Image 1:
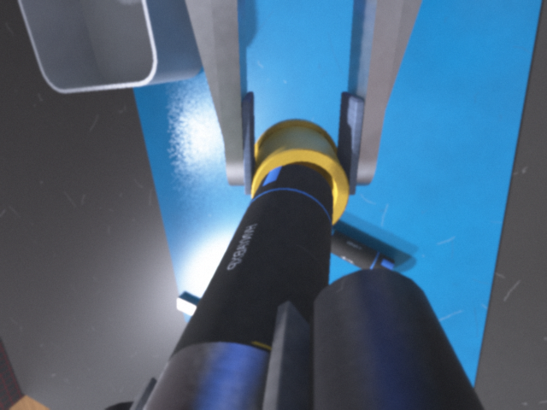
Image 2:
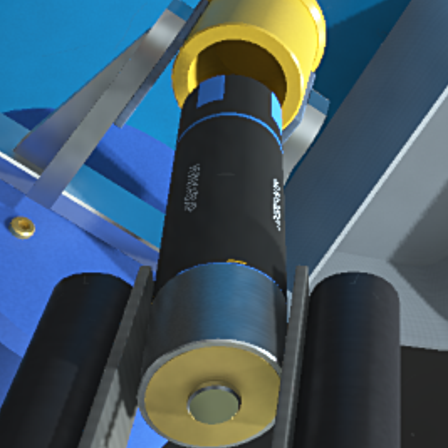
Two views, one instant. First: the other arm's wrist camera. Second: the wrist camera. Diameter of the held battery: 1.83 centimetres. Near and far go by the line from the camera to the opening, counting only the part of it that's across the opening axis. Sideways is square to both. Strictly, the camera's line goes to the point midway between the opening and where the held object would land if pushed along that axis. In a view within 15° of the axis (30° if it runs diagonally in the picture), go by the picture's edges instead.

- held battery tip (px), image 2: (231, 116)
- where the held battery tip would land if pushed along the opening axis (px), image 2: (238, 99)
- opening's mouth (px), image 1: (300, 196)
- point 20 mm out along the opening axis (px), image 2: (215, 134)
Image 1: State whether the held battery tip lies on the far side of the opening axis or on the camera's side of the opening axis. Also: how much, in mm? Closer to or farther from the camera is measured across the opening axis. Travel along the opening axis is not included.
camera's side, 2.6 mm
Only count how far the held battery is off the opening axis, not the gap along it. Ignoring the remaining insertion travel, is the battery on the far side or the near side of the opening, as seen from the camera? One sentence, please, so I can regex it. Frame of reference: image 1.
It is on the near side.
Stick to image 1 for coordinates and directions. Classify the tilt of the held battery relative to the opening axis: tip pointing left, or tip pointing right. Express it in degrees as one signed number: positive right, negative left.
10
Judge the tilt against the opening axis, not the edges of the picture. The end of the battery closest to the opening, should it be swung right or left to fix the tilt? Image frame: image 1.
It should be swung left.
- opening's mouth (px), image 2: (237, 84)
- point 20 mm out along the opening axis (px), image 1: (307, 235)
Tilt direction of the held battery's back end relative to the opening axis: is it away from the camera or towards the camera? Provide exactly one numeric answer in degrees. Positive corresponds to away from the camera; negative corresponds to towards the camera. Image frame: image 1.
0
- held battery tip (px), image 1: (294, 199)
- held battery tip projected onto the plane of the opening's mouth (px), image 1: (293, 187)
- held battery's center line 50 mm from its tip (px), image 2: (219, 310)
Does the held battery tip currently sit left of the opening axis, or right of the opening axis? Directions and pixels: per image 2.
right
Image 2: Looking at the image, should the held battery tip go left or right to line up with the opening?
left
